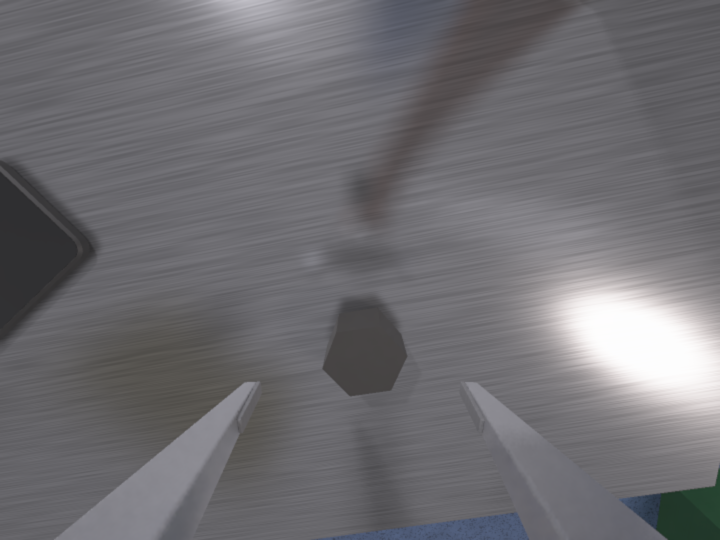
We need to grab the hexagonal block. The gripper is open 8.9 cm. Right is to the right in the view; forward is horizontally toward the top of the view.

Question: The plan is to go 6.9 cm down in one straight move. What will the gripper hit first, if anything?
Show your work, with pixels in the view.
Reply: Path of the gripper's tip: (360, 386) to (360, 318)
Height above the table: 8.3 cm to 1.4 cm
Nothing is in the way.
Answer: Nothing
